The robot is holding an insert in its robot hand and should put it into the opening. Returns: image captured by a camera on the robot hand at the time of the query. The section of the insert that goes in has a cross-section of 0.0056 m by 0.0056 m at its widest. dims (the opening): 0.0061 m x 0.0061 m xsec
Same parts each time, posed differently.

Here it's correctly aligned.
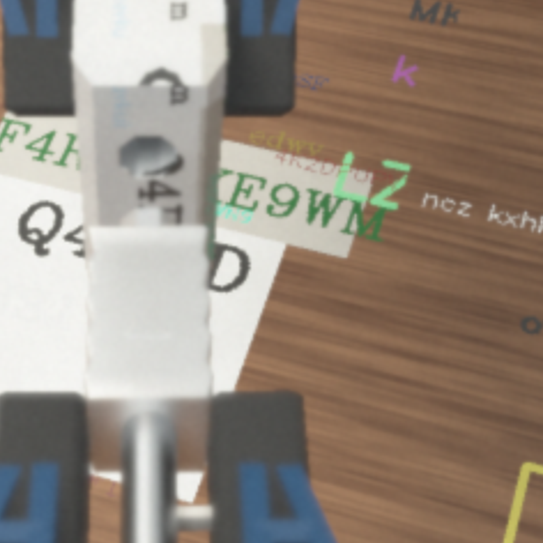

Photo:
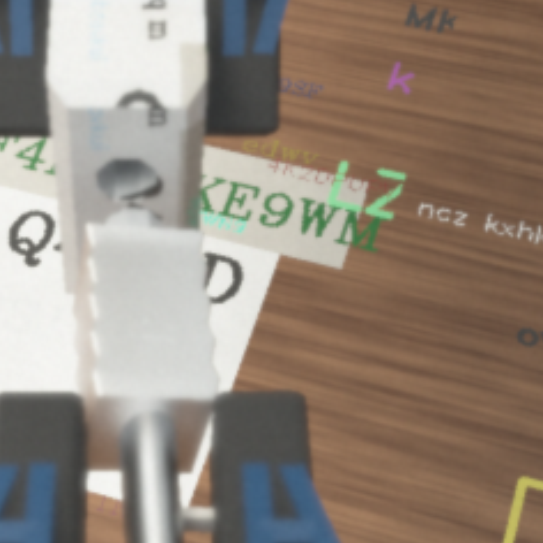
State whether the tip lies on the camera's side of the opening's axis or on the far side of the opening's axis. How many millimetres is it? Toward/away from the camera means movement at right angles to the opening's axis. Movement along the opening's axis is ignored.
far side, 2 mm
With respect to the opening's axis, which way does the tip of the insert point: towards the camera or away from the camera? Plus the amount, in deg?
0°
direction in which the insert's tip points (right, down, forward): [-0.06, -0.82, 0.58]

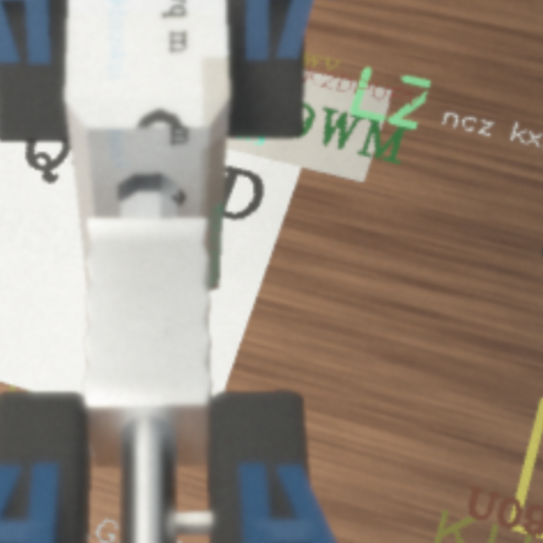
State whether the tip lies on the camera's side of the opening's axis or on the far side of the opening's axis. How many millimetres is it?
0 mm
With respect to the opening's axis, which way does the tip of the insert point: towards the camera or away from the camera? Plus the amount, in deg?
0°
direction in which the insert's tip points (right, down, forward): [0.00, -0.88, 0.48]

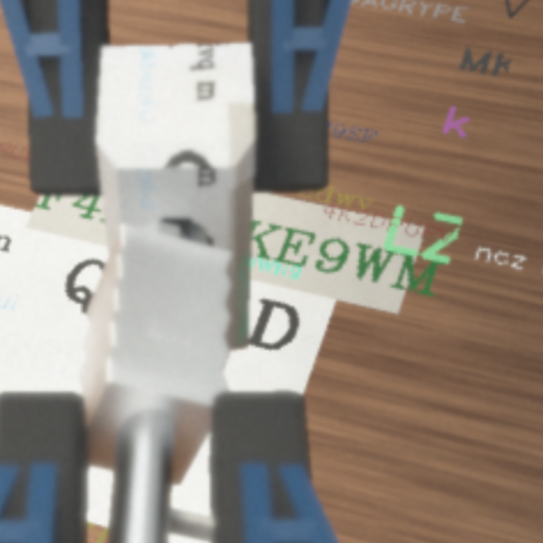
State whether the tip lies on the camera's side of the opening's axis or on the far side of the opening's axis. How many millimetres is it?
0 mm
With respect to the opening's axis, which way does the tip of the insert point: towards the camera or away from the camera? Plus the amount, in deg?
away, 3°
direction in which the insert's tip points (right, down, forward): [0.06, -0.76, 0.65]

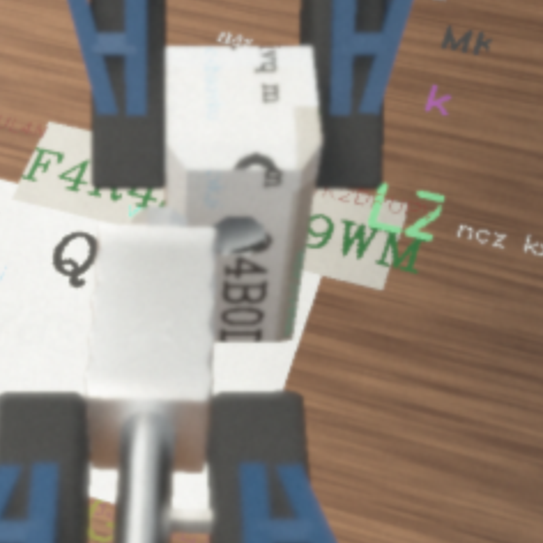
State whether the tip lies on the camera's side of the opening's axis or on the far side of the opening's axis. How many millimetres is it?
camera's side, 6 mm
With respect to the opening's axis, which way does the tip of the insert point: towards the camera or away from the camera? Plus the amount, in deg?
towards, 1°
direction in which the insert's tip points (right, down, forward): [0.05, -0.82, 0.56]

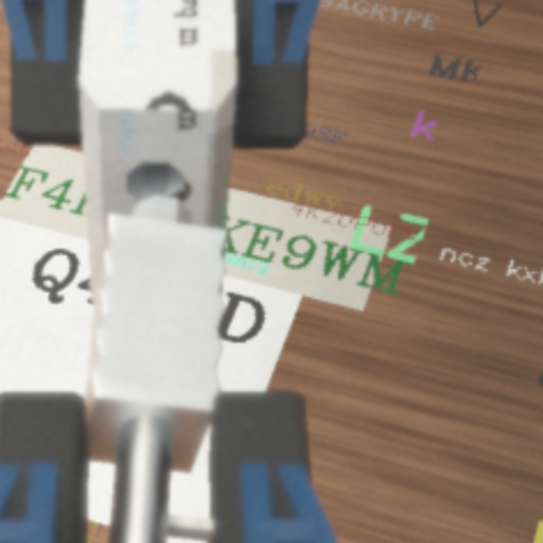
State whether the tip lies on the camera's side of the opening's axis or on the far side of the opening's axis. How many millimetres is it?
camera's side, 1 mm
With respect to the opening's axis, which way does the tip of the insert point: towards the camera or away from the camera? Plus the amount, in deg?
towards, 7°
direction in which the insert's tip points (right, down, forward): [0.06, -0.86, 0.51]
